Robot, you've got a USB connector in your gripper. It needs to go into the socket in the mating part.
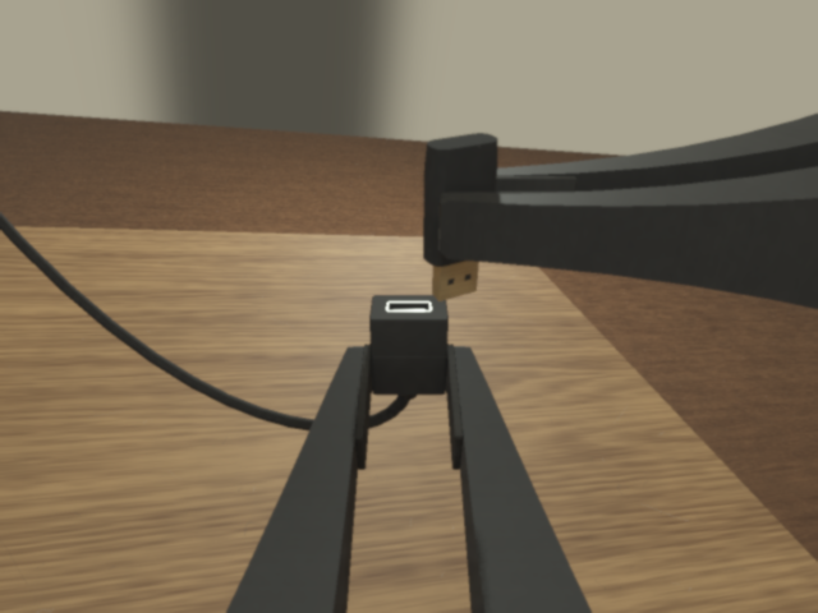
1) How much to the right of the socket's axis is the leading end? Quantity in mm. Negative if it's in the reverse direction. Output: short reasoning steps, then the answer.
Leading end at (454, 293), socket at (408, 306)
Gap along the axis ≈ 10.0 mm
Pushed straight in, it lands at (452, 323)
Its miss has a component of 44.2 px to the right
Scale that way ≈ 3.38 px/mm
Offset = 44.2 / 3.38 = 13.1 mm
So: +13.1
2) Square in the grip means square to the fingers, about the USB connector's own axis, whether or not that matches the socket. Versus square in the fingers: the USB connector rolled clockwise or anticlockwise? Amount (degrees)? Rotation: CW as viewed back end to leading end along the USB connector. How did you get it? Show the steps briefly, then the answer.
Across its leading end, its midline runs from (435, 298) to (472, 287)
Square in the fingers, that would run from (432, 293) to (475, 292)
So it's rolled about 26° anticlockwise
So: anticlockwise, 26°
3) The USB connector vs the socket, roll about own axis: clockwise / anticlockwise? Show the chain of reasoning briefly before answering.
Across its leading end, its midline runs from (435, 298) to (472, 287)
Matched to the socket, that would run from (432, 293) to (475, 292)
So it's rolled about 26° anticlockwise
So: anticlockwise
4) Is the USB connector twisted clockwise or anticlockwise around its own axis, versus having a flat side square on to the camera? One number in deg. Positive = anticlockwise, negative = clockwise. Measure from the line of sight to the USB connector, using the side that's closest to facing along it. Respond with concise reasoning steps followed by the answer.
Across its leading end, its midline runs from (435, 298) to (472, 287)
Square to the camera, that would run from (432, 291) to (476, 294)
So it's rolled about 31° anticlockwise
So: +31
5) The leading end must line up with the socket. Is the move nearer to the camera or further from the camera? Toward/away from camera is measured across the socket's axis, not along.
further
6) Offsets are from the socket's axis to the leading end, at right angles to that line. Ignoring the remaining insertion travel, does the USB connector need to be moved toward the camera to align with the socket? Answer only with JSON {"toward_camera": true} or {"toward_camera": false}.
{"toward_camera": false}
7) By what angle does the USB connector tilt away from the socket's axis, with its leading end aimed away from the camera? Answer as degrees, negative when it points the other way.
+6
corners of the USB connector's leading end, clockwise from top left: (431, 294), (468, 284), (477, 291), (439, 302)
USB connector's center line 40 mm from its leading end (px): (462, 150)
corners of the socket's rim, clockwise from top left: (388, 302), (429, 302), (430, 310), (387, 310)
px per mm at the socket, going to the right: 3.3
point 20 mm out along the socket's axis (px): (408, 245)
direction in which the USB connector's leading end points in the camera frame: [0.00, 0.82, 0.57]
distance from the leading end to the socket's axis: 16.2 mm
